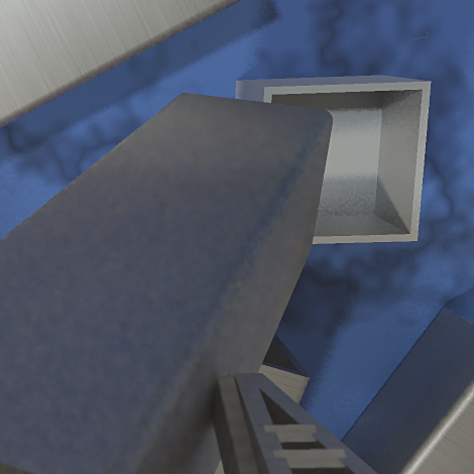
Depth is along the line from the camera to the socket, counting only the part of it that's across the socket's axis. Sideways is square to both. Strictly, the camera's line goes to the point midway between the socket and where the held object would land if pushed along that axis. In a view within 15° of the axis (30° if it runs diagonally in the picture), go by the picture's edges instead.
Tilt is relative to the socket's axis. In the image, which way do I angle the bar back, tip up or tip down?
Tip down
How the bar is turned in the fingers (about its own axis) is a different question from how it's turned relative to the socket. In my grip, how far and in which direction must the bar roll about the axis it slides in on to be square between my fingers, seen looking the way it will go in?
3° counterclockwise
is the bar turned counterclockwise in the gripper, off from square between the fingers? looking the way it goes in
no
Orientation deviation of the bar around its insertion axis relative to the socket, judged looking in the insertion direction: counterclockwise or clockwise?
clockwise
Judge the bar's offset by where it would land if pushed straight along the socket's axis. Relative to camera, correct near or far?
Far
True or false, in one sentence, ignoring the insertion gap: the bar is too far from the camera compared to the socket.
False, it is not too far from the camera.
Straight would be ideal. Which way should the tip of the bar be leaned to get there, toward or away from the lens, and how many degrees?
Toward the lens, 19°
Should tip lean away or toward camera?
toward
